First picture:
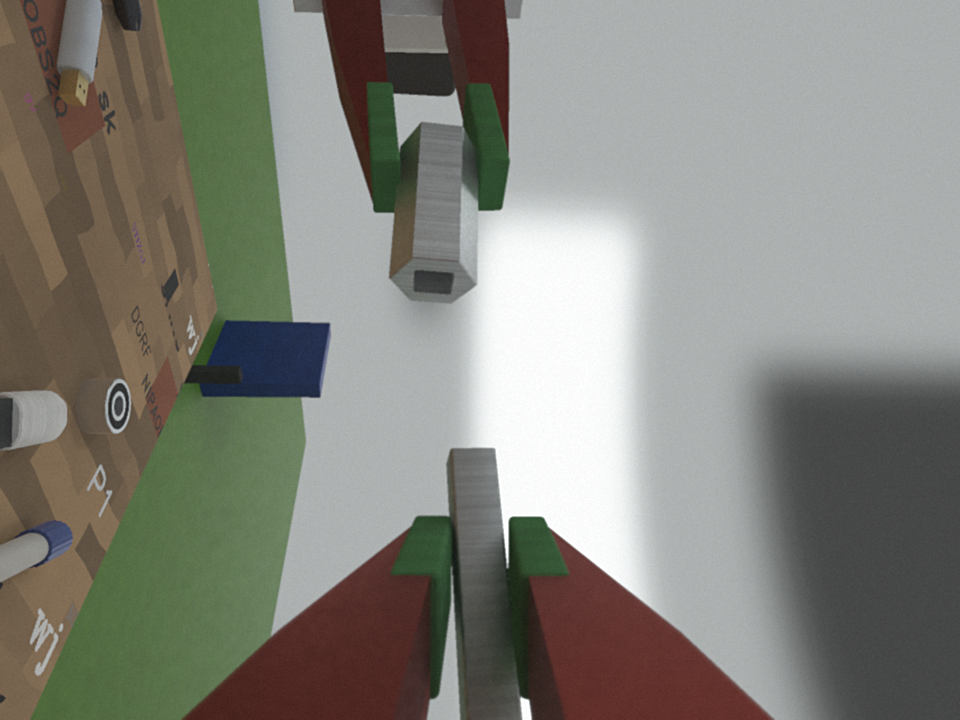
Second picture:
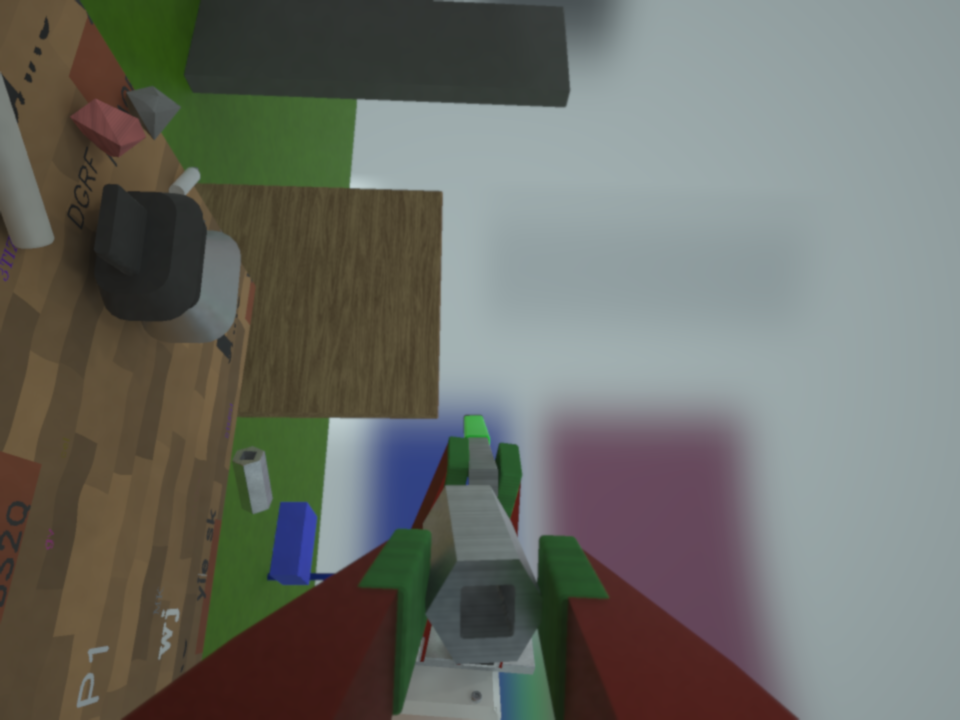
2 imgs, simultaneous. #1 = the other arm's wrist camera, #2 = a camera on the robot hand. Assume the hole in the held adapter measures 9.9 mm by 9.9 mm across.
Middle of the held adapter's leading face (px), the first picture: (433, 282)
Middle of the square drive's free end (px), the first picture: (470, 456)
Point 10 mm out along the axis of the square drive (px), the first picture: (467, 413)
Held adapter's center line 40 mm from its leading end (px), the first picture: (438, 163)
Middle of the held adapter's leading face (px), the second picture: (467, 522)
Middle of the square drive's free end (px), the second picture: (483, 483)
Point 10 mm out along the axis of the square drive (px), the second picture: (484, 490)
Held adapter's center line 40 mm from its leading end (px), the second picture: (484, 599)
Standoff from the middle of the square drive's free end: 46.6 mm
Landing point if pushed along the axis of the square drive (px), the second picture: (465, 482)
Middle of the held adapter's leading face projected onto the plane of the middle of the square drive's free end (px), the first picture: (442, 457)
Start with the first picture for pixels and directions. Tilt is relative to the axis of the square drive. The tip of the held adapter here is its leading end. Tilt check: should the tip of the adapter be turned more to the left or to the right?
right
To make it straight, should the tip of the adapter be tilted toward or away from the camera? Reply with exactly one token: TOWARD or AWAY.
TOWARD
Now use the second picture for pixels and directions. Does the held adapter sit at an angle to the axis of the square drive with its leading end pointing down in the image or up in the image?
Up
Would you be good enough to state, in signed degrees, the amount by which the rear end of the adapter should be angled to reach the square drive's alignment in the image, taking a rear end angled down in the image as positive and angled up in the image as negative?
-5°
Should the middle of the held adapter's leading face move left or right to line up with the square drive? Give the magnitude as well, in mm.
Right, 5.9 mm
